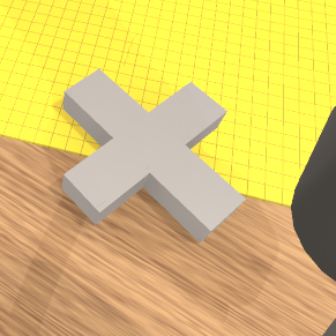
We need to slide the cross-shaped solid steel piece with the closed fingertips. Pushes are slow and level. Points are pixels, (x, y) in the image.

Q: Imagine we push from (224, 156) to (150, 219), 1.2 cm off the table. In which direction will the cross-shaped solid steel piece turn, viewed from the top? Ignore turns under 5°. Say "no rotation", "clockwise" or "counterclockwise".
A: clockwise
